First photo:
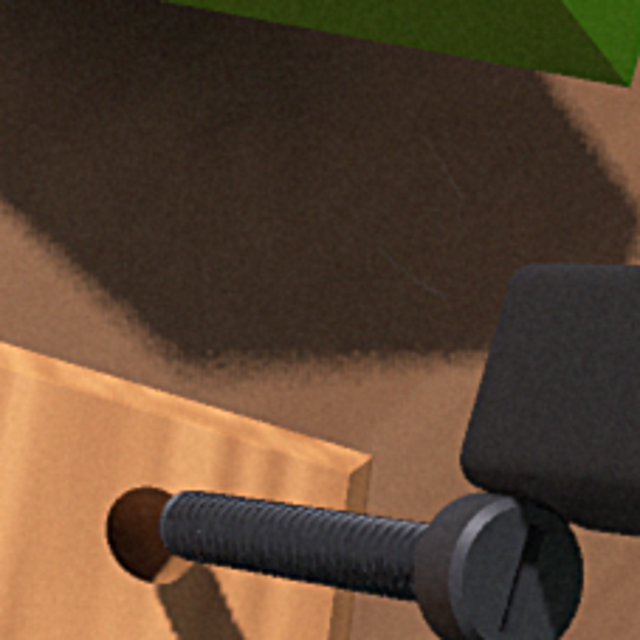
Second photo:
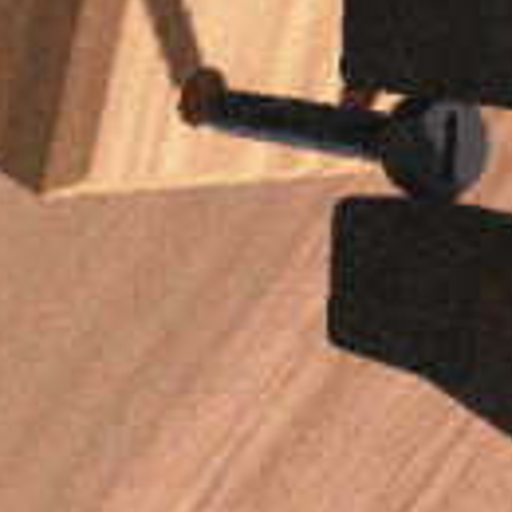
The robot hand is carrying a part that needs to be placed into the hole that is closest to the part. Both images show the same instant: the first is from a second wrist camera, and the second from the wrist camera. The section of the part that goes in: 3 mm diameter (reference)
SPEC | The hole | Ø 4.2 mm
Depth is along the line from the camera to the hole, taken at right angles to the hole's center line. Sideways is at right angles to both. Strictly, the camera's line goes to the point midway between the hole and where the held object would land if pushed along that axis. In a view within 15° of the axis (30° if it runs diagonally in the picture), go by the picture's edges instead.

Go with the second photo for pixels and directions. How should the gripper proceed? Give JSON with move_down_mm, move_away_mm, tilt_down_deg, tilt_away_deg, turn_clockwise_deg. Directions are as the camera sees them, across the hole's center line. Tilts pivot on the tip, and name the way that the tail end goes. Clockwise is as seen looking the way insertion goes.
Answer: {"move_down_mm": -0.2, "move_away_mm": 0.4, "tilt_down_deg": 10, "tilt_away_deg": 17, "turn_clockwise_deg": 0}
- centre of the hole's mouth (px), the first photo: (152, 535)
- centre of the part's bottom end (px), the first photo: (187, 524)
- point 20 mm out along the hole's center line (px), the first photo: (393, 407)
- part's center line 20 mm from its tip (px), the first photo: (515, 578)
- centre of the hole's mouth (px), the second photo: (202, 97)
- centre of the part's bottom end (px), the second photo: (223, 111)
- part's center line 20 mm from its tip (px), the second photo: (445, 147)
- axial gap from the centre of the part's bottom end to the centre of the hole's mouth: 2.4 mm
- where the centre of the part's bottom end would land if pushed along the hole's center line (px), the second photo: (197, 97)
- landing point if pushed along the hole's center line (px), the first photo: (162, 537)
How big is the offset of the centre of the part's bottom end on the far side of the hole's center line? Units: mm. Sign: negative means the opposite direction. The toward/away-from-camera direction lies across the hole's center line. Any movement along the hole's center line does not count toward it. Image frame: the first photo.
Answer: 0.4
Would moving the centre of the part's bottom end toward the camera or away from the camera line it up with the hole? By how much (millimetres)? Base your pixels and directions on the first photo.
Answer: toward, 0.4 mm
